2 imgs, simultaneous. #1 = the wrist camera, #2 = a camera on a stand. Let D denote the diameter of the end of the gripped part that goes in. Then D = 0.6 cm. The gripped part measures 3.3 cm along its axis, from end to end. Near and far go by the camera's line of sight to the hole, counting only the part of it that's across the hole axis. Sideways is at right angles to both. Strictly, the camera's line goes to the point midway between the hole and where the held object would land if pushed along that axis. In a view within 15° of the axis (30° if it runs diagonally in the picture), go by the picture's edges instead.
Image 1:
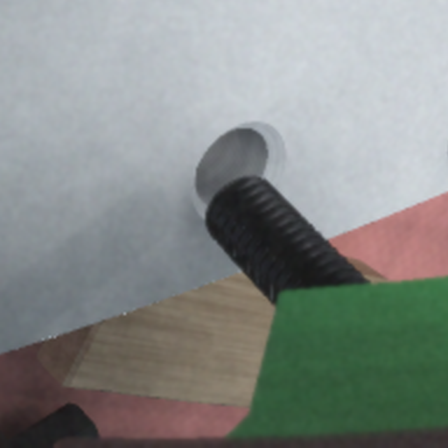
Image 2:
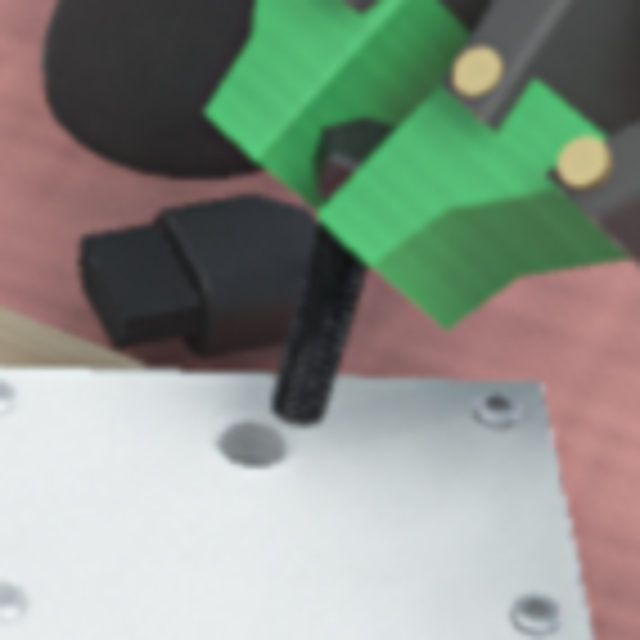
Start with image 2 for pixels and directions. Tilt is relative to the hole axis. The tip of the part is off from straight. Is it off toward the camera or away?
toward

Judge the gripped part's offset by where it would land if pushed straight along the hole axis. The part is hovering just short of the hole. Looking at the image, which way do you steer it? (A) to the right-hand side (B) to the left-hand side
B

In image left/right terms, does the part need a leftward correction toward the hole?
Yes

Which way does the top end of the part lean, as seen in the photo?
Right
